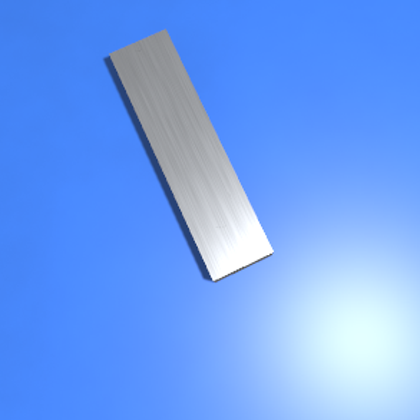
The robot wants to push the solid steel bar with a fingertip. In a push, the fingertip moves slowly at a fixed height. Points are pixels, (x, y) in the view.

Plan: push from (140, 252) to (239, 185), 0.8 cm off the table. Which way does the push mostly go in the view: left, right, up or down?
right

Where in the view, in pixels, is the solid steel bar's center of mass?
(190, 154)

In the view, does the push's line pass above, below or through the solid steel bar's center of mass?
Below it

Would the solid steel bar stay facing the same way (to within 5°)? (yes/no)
no
